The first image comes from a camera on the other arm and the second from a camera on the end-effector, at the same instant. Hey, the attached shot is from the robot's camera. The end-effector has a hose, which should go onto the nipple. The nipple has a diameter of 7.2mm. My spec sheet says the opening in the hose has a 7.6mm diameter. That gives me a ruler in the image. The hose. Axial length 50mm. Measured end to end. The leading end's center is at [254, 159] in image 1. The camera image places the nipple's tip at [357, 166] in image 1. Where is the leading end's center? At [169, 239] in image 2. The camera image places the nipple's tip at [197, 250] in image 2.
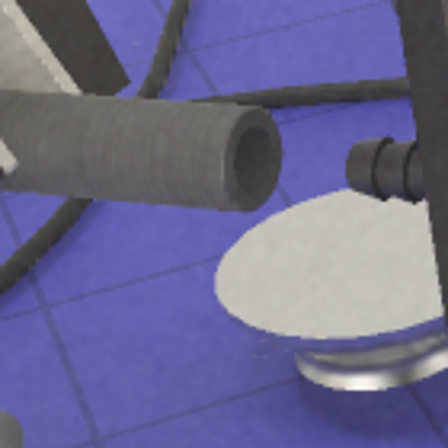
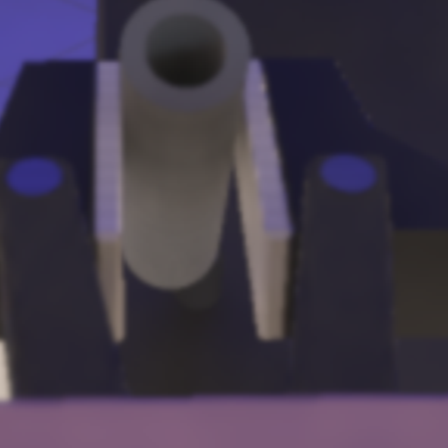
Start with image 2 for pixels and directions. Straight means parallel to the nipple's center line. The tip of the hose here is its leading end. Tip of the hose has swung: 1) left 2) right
1
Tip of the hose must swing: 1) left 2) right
2
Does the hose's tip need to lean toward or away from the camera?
It needs to lean away from the camera.
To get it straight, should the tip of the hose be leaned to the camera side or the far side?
Lean it 2° to the far side.
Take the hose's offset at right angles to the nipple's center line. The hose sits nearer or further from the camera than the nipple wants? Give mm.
Nearer, 1.8 mm.
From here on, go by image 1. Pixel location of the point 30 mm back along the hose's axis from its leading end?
[36, 142]
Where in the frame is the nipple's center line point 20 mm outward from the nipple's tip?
[202, 152]
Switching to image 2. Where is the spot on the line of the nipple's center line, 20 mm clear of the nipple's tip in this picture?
[197, 199]
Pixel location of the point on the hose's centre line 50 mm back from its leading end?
[185, 50]
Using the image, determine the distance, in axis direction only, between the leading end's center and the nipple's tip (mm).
10.9 mm
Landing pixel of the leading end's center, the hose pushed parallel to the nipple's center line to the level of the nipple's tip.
[170, 264]
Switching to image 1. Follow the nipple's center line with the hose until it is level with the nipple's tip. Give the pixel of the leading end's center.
[340, 167]
